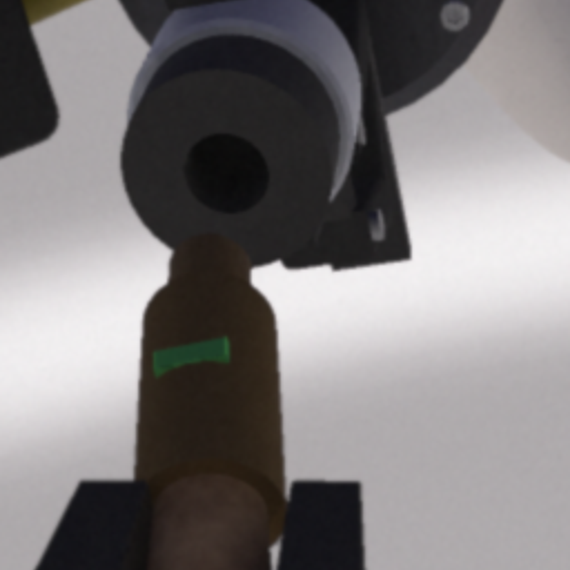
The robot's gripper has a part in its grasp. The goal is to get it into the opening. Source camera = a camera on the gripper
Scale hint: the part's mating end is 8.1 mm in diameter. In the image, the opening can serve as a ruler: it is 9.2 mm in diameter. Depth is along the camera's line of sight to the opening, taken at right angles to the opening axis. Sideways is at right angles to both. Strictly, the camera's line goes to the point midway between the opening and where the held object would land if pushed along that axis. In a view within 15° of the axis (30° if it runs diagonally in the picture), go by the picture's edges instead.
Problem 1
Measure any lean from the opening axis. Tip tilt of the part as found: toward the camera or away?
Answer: As found, the tip is tilted 5° toward the camera.
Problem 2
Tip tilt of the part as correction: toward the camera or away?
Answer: As correction, the tip should be tilted 5° away from the camera.
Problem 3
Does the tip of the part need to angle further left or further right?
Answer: Further right
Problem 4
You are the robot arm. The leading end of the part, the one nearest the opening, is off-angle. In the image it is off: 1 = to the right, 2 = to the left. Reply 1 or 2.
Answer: 2
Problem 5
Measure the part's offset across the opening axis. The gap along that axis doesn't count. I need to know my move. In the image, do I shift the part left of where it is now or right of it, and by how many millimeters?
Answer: Left of it, 1 mm
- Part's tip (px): [209, 263]
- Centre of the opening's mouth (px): [226, 174]
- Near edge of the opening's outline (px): [239, 136]
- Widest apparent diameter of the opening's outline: 87 px
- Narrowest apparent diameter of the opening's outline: 78 px
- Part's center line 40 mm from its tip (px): [210, 554]
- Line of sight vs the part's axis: 35°
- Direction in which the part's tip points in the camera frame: [-0.11, -0.70, 0.70]
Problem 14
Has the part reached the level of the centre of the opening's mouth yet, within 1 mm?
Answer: No
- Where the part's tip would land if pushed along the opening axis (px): [236, 182]
